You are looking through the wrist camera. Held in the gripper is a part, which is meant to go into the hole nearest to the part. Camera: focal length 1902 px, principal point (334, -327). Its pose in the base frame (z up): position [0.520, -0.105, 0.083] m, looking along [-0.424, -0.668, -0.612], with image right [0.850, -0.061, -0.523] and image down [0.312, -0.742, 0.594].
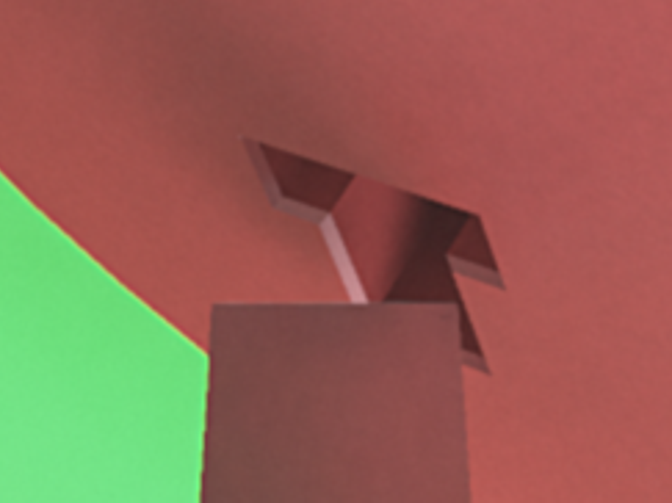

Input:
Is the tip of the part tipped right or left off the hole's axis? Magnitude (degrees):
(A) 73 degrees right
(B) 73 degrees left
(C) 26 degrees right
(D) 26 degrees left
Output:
D
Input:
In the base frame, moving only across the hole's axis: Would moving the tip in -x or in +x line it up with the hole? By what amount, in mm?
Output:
-x, 0.3 mm
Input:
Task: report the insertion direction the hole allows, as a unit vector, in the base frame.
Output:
[0.00, 0.00, -1.00]
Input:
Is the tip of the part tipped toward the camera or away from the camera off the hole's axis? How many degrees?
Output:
Away, 22 degrees
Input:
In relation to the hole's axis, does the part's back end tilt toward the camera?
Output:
Yes
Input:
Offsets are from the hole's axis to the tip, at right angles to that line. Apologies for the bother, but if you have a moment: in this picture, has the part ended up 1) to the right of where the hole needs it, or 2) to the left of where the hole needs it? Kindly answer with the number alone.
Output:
1
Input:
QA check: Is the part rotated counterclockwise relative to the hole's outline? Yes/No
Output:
No
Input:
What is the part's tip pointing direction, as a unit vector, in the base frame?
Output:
[-0.52, -0.19, -0.83]
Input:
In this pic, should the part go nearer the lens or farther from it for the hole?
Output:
Nearer
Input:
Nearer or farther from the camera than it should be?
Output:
farther
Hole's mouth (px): (391, 265)
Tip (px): (334, 377)
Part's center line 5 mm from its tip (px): (334, 450)
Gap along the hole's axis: 7.4 mm
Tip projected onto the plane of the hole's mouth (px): (397, 279)
